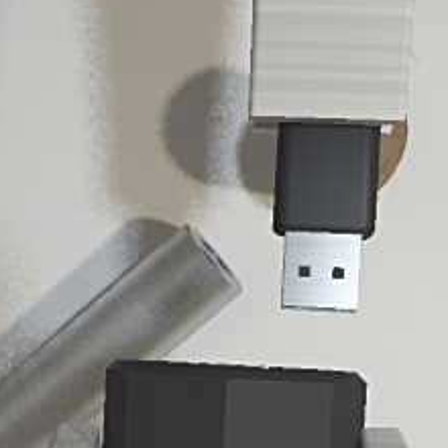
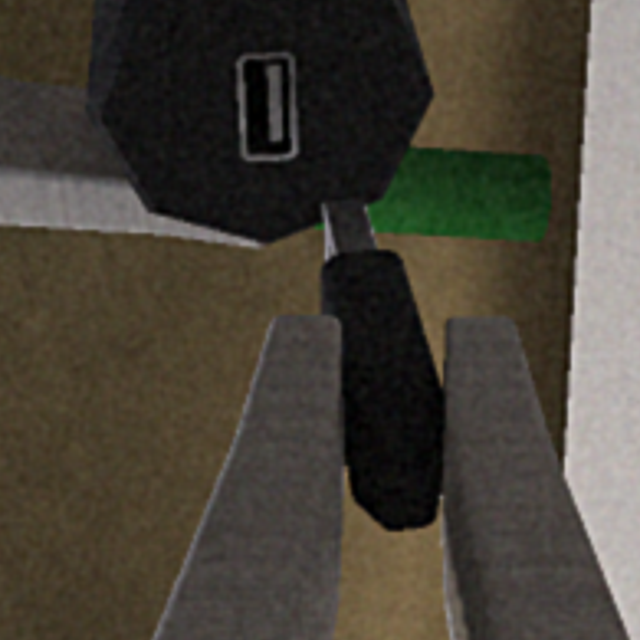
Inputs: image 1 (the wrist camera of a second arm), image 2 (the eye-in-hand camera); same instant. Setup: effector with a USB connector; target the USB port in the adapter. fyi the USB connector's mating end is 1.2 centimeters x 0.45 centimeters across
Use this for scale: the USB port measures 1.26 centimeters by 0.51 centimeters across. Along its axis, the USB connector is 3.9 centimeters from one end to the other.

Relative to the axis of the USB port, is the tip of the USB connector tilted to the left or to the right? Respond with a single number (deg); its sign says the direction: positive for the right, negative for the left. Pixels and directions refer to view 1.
0
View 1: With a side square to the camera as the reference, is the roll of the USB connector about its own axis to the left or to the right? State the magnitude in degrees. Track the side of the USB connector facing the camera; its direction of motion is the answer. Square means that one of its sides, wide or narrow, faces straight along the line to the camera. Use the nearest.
3 deg right
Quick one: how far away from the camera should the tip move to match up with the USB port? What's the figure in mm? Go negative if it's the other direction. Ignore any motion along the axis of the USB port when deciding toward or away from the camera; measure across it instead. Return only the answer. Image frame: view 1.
-7.5
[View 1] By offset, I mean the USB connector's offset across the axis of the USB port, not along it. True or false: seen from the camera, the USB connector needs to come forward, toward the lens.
True
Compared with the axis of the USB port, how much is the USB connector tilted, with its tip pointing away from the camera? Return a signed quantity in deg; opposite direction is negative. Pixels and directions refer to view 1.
-3
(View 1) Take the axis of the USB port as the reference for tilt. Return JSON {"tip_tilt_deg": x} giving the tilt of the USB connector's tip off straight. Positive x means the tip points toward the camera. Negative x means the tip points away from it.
{"tip_tilt_deg": 3}
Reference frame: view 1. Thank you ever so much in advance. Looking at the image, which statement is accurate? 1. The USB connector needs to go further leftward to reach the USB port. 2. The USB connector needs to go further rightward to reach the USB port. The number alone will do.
1
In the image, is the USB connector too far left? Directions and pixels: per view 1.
No
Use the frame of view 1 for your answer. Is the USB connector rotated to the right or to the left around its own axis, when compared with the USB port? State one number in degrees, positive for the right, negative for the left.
1
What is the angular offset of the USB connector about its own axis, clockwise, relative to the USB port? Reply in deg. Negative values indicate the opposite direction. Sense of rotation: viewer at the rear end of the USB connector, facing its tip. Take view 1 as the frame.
-1
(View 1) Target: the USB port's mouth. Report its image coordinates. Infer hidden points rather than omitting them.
(233, 365)
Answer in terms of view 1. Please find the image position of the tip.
(318, 310)
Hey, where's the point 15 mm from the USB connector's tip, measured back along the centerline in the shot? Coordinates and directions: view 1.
(323, 215)
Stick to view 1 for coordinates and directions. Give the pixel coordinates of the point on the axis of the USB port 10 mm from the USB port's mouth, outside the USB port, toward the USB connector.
(237, 298)
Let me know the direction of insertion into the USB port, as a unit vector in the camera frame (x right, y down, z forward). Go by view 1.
[-0.05, 1.00, 0.04]
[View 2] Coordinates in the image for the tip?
(344, 242)
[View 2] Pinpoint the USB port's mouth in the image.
(267, 108)
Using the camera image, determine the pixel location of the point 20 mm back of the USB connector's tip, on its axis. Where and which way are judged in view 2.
(374, 356)
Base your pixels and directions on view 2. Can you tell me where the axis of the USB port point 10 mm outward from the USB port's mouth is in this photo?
(273, 155)
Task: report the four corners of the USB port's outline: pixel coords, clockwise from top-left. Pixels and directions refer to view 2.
(242, 59), (289, 57), (291, 154), (247, 156)
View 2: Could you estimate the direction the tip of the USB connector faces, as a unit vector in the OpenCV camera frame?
[-0.17, -0.58, 0.80]
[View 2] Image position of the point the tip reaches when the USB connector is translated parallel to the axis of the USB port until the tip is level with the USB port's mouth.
(336, 196)
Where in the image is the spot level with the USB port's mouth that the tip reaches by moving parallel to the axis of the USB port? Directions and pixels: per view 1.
(315, 369)
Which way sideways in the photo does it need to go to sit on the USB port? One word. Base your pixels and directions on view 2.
left
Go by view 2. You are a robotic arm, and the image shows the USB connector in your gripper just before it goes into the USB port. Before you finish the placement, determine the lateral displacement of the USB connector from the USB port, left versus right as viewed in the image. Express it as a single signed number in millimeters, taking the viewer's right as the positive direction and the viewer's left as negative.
+6.3 mm
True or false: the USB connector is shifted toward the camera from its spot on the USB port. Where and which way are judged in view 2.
False
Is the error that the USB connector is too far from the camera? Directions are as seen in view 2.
Yes
